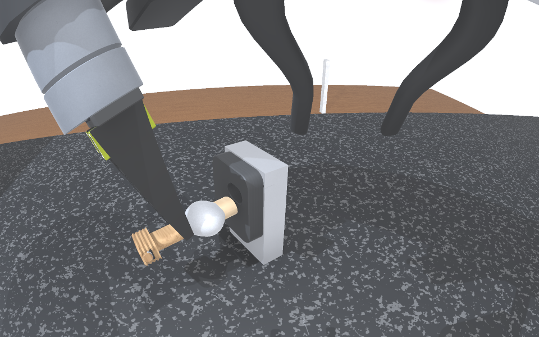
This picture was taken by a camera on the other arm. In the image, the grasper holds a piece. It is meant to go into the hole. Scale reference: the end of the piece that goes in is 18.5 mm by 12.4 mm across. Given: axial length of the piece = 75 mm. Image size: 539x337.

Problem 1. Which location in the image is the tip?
(231, 204)
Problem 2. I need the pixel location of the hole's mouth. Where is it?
(234, 193)
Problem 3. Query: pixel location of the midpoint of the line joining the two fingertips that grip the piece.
(182, 231)
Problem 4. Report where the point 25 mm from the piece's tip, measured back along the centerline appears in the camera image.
(201, 219)
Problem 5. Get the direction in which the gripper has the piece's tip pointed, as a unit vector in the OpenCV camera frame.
[0.80, -0.37, 0.47]
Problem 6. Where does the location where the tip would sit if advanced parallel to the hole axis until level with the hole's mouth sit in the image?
(233, 203)
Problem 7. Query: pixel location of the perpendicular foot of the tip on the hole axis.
(232, 194)
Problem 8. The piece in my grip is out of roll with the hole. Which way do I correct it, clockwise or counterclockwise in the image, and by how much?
Clockwise, by 17°.
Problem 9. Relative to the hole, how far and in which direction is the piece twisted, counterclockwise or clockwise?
It's twisted 17° counterclockwise.
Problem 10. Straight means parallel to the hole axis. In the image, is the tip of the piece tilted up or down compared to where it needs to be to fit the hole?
up
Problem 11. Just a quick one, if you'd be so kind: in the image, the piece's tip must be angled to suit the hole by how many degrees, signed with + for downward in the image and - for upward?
+5°
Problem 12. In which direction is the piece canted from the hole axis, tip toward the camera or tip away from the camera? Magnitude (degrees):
toward, 5 degrees
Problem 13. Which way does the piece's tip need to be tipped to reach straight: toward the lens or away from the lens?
Away from the lens, by 5°.
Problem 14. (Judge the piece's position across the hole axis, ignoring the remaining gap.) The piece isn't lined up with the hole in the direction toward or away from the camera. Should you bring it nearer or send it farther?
Nearer
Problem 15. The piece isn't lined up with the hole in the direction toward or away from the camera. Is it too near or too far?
Too far
